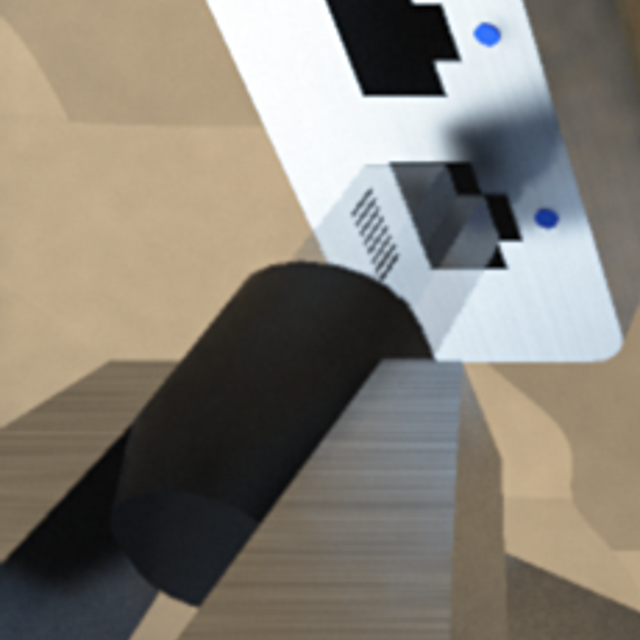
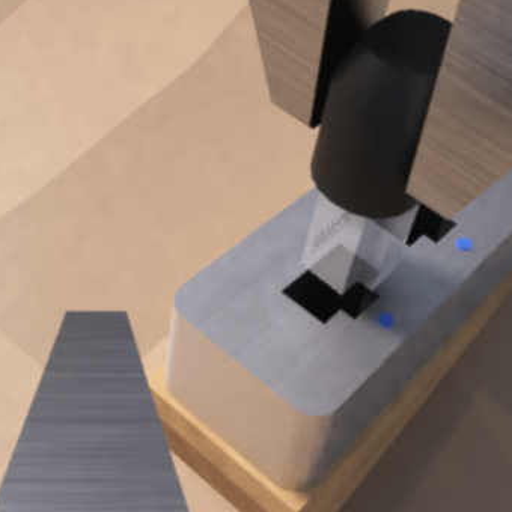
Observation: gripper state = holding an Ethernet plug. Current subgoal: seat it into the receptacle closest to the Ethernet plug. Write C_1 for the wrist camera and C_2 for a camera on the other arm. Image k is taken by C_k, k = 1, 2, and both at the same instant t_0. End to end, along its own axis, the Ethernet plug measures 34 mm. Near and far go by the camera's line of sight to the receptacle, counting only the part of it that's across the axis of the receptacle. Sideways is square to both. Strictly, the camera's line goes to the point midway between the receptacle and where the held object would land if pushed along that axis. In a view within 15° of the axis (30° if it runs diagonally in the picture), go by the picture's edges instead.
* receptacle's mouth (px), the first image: (450, 217)
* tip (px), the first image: (427, 217)
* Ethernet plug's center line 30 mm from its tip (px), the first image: (238, 502)
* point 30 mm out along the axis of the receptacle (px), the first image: (264, 488)
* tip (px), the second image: (349, 255)
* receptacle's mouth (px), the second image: (332, 281)
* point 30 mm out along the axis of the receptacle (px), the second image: (382, 99)
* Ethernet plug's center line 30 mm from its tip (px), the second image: (407, 71)
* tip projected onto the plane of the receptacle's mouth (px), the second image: (344, 272)
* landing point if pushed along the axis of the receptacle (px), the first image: (443, 195)

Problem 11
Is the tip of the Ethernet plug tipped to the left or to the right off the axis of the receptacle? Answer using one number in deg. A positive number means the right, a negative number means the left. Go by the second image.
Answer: -1

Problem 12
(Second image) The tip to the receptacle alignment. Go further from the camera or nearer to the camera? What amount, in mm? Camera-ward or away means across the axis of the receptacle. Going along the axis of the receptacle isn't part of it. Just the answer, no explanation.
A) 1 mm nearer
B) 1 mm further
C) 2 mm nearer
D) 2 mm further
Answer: C
